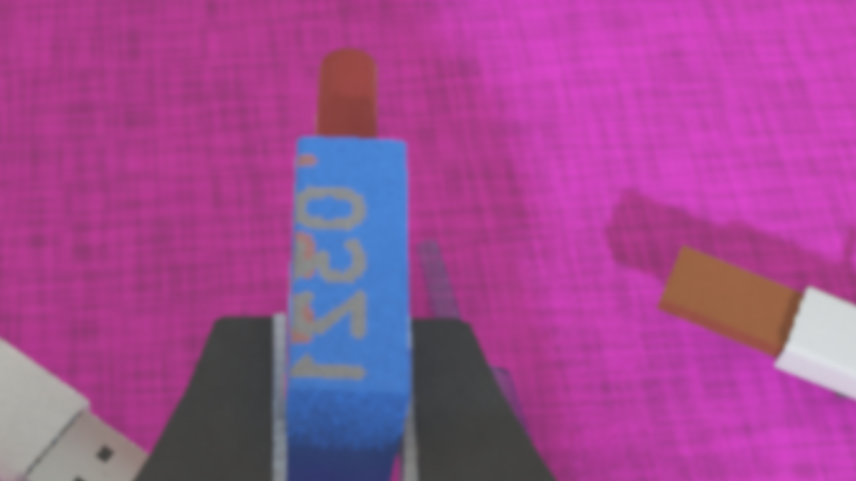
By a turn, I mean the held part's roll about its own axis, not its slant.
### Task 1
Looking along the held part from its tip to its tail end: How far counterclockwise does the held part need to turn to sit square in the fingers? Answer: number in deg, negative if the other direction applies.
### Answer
0

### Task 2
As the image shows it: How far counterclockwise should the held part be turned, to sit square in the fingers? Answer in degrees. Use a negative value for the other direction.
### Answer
0
